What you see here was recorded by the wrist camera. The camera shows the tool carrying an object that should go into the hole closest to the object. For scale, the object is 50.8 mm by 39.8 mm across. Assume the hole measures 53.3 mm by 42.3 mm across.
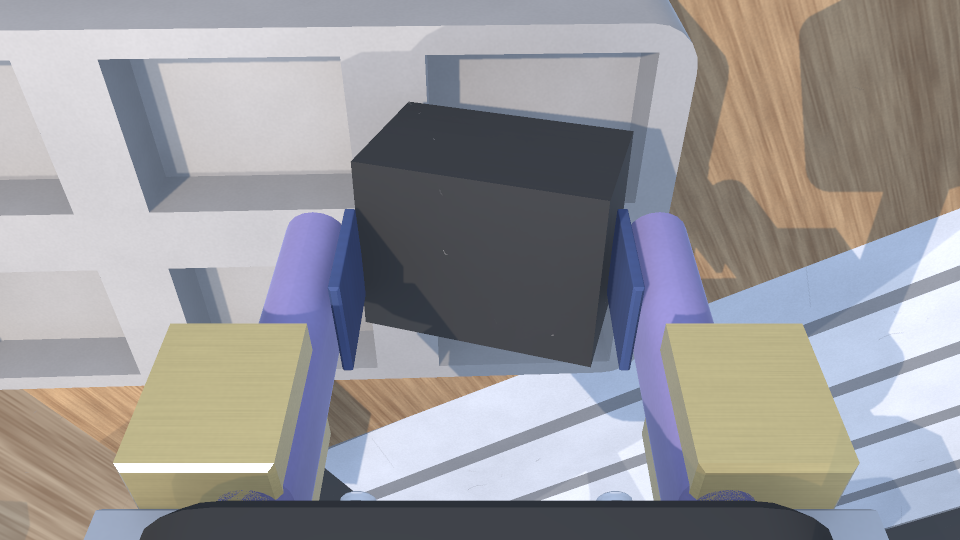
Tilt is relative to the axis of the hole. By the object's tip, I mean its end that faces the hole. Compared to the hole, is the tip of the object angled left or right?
Right.
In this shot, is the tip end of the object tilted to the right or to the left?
It's tilted to the right.
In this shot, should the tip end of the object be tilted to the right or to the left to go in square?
It should be tilted to the left.
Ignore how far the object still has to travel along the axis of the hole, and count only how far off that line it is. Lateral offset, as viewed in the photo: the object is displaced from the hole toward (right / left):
Left
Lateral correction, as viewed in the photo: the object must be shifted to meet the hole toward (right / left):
Right
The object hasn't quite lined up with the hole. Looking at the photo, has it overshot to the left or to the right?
It has overshot to the left.
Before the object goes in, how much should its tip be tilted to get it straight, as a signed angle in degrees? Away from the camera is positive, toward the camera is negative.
-10°
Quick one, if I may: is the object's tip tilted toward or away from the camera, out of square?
Away
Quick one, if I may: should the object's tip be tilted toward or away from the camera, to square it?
Toward
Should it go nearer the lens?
Yes
